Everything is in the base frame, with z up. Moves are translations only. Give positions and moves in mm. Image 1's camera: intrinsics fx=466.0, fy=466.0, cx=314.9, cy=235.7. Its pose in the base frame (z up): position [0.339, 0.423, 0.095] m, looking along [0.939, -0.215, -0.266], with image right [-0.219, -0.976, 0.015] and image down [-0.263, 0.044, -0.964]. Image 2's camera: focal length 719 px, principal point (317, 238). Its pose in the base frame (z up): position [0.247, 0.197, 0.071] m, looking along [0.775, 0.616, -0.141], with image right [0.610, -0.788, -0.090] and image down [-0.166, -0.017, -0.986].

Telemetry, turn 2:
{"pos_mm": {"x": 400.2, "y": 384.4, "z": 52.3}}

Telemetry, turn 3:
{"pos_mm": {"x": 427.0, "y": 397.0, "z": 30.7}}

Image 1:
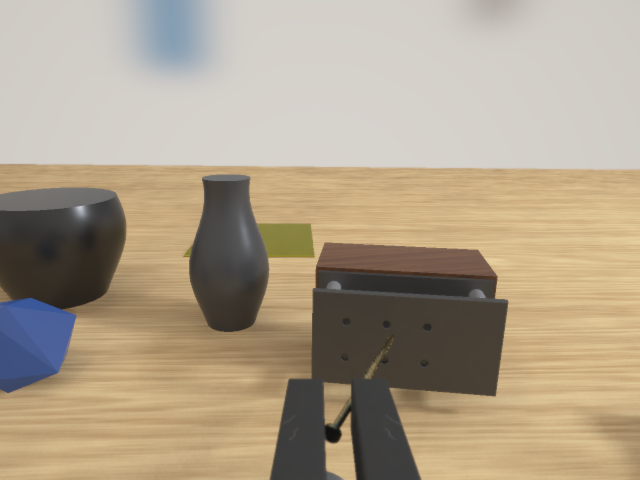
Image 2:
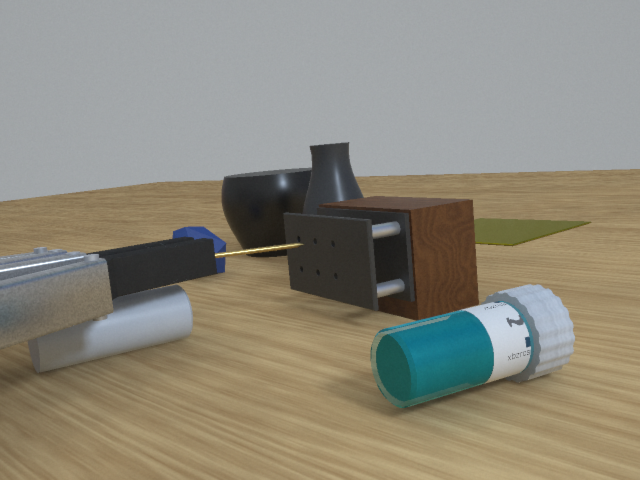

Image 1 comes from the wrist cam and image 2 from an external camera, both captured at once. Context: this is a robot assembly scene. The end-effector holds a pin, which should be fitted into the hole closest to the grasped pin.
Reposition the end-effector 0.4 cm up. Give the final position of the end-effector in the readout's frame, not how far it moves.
{"x": 427.0, "y": 397.0, "z": 34.7}

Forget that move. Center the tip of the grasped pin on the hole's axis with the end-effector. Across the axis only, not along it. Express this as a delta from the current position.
{"x": 0.7, "y": 1.9, "z": 0.0}
